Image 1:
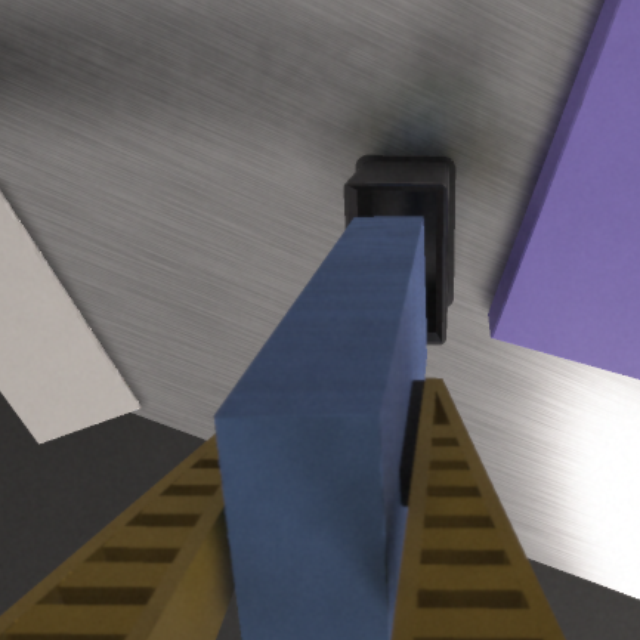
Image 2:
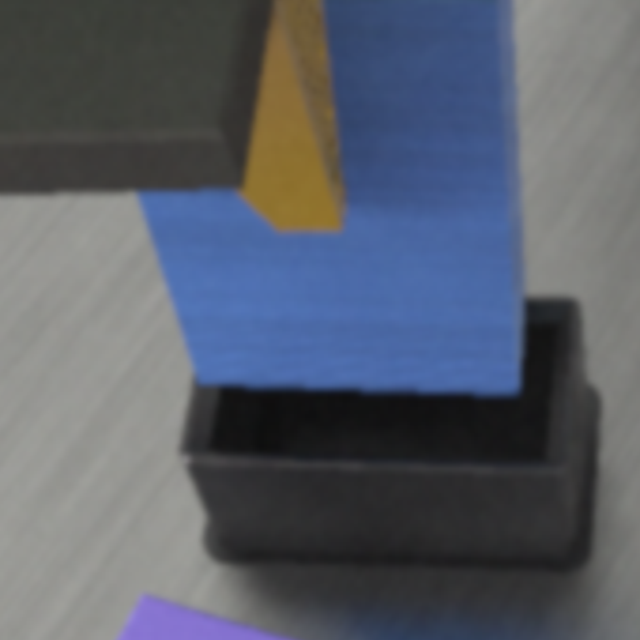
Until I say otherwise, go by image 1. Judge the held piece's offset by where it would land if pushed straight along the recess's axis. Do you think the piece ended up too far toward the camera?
No

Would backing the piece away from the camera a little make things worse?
Yes

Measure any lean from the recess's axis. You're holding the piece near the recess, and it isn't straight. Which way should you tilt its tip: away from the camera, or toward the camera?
toward

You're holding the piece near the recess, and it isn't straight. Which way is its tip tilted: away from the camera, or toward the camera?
away
